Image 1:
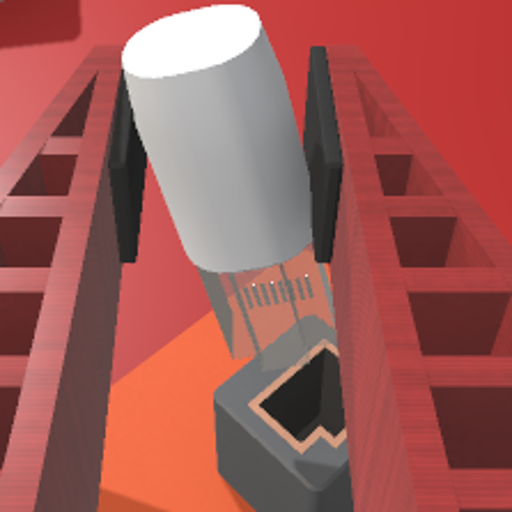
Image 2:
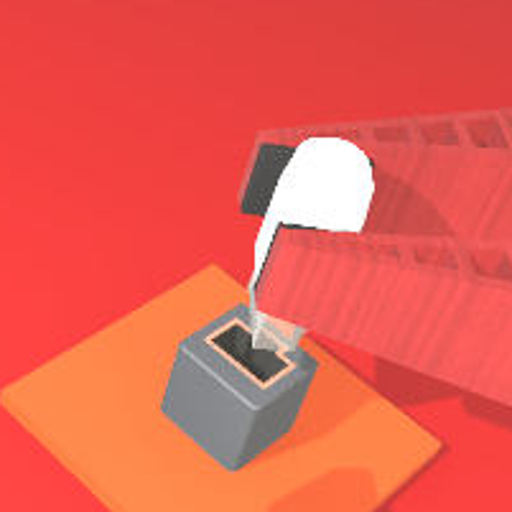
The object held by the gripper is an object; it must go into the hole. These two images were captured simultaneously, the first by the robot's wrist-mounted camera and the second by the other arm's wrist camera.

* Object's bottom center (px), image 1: (284, 328)
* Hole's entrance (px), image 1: (313, 393)
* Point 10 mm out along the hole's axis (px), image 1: (317, 341)
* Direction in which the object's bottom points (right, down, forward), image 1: [0.25, 0.78, 0.57]
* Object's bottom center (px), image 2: (270, 318)
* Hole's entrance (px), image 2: (249, 352)
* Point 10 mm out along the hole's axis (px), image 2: (264, 311)
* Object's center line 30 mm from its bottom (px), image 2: (318, 207)
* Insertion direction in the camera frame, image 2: [-0.18, 0.73, 0.66]
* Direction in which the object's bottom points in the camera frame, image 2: [-0.12, 0.56, 0.82]
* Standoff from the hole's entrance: 1.2 cm
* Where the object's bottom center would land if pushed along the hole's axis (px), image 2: (251, 369)
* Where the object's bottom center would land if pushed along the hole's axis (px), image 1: (281, 392)

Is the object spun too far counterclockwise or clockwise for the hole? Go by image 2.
Clockwise

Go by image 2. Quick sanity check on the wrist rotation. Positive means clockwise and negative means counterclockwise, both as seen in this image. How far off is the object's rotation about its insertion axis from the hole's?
43°

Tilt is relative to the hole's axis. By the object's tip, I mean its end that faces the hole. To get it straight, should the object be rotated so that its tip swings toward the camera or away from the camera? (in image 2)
Toward the camera

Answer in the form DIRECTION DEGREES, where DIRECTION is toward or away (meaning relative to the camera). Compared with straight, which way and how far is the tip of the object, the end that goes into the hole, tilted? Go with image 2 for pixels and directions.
away 14

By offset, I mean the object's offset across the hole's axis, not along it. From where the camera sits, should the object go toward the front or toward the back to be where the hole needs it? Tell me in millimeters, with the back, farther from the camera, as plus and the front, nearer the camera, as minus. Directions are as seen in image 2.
+4 mm

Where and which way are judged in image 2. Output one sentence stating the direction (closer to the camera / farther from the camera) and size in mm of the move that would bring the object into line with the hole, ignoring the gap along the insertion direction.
Move it 4 mm farther from the camera.
